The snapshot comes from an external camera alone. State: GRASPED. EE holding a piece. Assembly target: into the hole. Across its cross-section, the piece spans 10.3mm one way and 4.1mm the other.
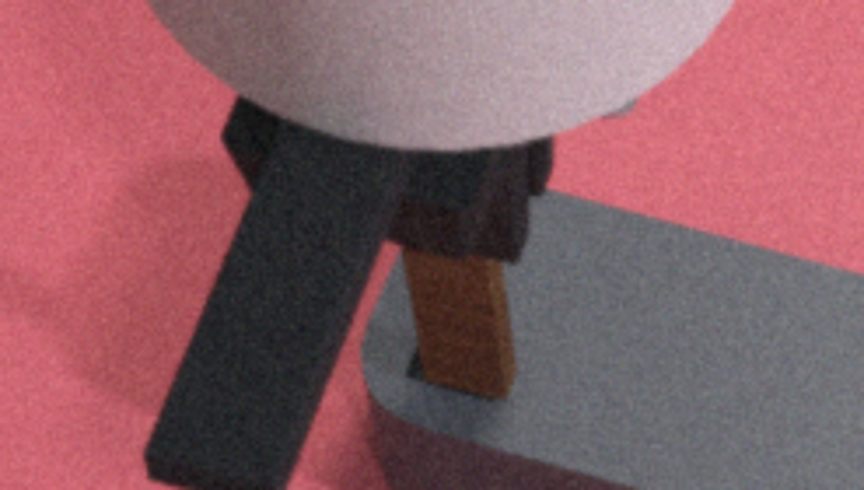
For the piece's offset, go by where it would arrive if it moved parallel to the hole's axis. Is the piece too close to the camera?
Yes.
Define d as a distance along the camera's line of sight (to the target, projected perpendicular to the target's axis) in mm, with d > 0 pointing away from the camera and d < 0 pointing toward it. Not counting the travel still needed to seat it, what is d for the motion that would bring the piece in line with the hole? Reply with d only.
2.1
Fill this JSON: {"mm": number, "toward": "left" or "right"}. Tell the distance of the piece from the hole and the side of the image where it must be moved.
{"mm": 1.7, "toward": "left"}
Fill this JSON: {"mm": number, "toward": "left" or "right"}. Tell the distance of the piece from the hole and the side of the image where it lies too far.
{"mm": 1.7, "toward": "right"}
